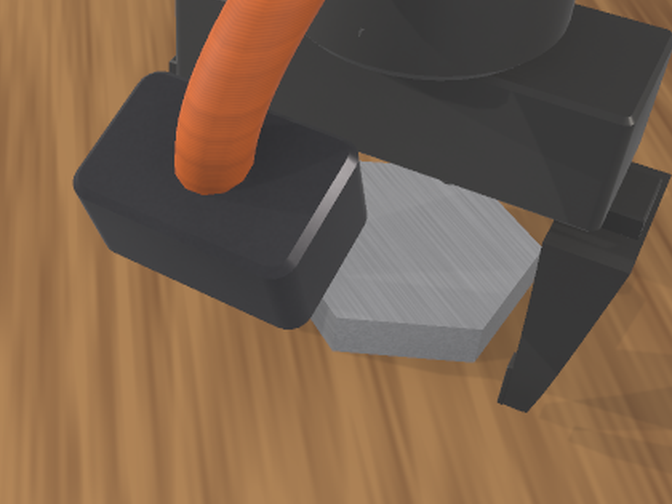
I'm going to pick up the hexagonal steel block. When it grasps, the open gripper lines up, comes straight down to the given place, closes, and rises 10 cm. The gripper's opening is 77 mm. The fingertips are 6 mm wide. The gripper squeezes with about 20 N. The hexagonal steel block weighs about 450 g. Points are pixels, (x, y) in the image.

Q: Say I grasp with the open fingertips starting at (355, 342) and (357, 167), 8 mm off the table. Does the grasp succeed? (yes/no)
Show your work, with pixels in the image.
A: Way in: clear.
The fingers overlap it by 6 mm from their tips.
Width at the pads: 68 mm
Once gripped, the pads press on it head-on.
Weight: about 450 g
Center of mass: (404, 254), 15 mm horizontally from the middle of where it's gripped
The pads can hold that.
Answer: yes
